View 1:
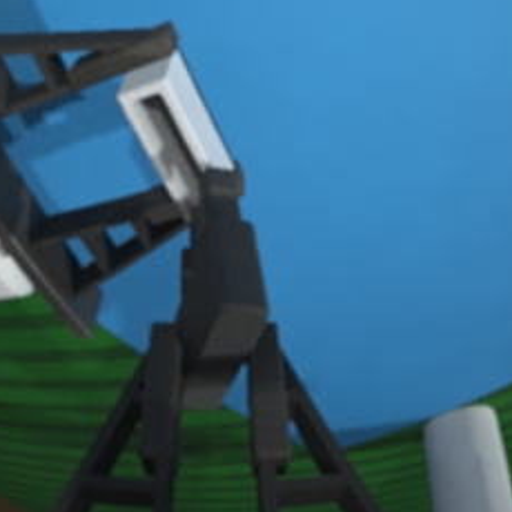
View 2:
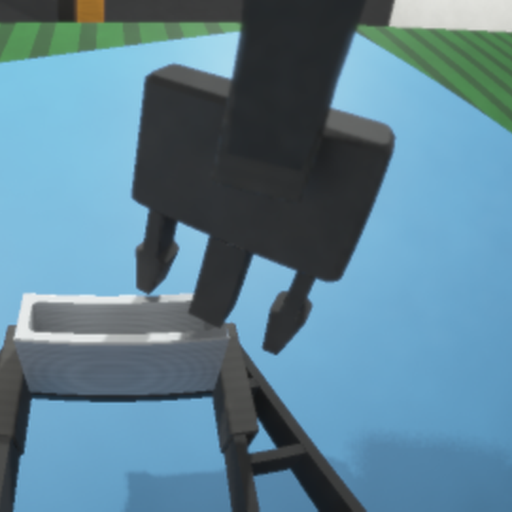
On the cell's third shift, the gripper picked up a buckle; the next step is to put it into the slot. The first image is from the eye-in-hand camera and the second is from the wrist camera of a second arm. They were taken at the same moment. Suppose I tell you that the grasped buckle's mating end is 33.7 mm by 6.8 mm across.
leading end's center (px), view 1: (205, 215)
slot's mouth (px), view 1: (177, 159)
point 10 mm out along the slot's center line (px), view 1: (174, 183)
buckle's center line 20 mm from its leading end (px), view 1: (210, 276)
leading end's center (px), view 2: (211, 311)
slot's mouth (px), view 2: (121, 318)
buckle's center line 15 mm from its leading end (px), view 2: (229, 254)
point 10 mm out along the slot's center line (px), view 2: (121, 284)
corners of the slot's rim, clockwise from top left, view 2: (32, 301), (209, 299), (216, 329), (26, 331)
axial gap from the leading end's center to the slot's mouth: 1 mm
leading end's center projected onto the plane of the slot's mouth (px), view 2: (210, 315)
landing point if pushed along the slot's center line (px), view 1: (205, 212)
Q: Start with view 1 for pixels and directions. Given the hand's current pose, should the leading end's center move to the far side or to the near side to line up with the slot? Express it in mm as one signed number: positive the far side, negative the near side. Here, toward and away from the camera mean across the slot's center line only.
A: -15
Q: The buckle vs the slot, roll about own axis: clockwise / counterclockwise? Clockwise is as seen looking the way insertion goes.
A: clockwise
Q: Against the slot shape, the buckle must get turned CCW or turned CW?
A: CCW
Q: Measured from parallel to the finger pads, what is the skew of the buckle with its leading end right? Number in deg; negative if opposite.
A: -3
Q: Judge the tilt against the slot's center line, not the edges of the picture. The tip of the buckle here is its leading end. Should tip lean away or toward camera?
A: away
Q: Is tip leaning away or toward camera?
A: toward
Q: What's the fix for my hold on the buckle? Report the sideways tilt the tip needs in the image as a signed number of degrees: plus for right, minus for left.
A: 5°
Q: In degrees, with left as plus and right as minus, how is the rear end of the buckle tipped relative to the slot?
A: -5°
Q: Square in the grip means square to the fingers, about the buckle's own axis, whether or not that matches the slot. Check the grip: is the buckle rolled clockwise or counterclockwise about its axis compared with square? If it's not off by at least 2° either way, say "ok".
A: clockwise
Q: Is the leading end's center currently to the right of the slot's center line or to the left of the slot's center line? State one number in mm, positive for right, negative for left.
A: 8
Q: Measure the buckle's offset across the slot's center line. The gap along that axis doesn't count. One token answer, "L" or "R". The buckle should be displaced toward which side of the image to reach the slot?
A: L
